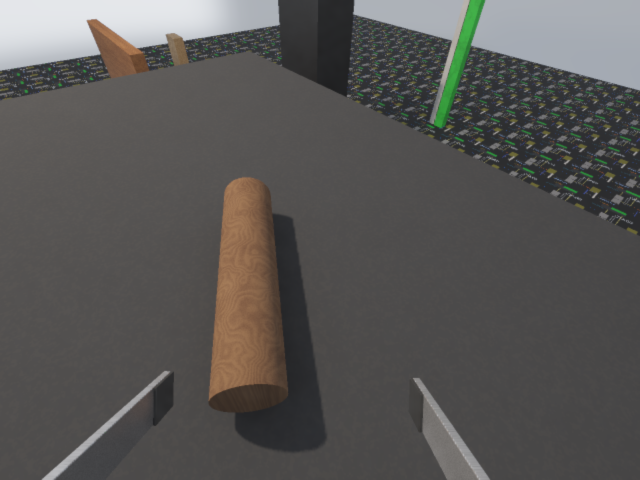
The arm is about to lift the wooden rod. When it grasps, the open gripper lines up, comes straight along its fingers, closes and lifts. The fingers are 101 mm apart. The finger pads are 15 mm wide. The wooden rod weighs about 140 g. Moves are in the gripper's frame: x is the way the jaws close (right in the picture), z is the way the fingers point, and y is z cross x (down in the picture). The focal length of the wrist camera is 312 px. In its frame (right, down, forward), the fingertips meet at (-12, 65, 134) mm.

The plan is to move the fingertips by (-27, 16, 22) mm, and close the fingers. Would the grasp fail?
Yes.
